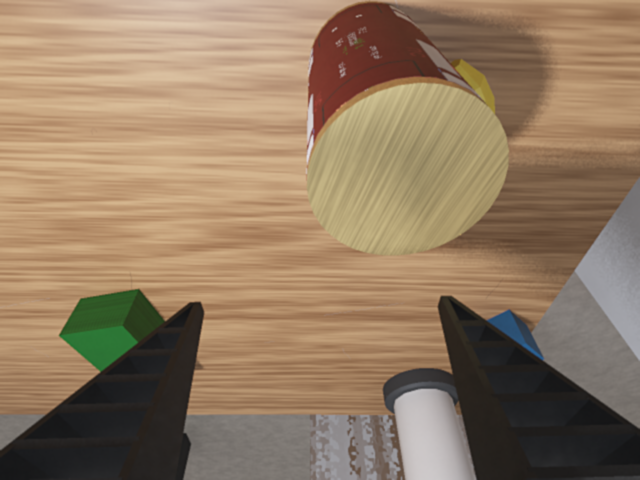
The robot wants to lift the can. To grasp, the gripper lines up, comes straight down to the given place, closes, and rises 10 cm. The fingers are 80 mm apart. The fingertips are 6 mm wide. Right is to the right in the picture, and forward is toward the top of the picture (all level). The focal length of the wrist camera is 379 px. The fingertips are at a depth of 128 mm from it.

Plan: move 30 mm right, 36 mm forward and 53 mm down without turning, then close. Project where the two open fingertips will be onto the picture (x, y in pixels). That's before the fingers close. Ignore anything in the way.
(291, 136) and (501, 131)

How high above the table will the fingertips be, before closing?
94 mm

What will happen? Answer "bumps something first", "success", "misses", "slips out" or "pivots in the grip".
success
